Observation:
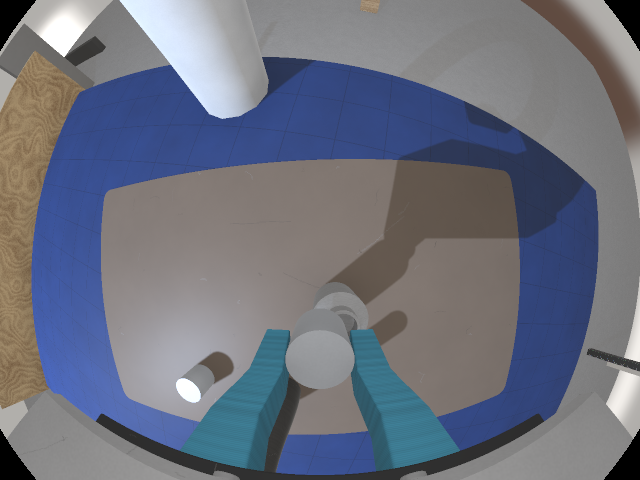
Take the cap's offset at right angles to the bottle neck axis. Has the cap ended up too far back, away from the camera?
No

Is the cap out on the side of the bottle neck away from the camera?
No

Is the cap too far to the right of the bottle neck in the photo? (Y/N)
N

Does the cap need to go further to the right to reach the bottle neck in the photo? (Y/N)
Y
